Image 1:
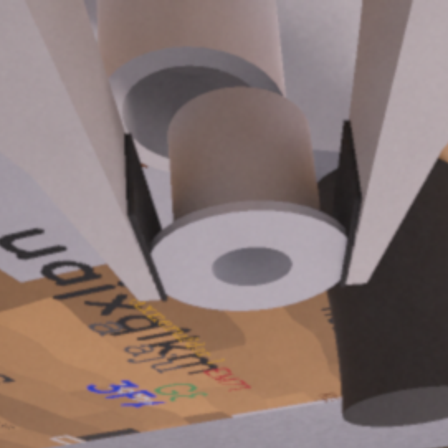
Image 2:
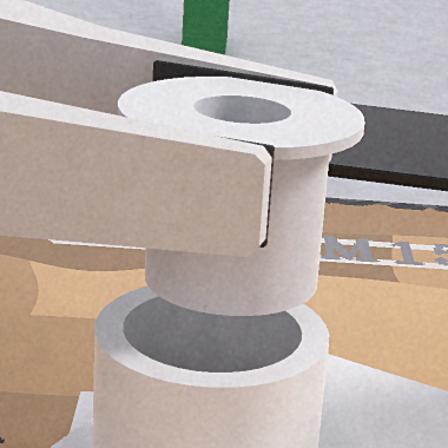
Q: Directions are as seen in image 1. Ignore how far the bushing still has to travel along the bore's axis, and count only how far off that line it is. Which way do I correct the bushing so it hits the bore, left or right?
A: left
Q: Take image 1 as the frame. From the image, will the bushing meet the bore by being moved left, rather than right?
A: Yes
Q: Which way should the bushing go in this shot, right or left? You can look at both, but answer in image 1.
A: It should go left.
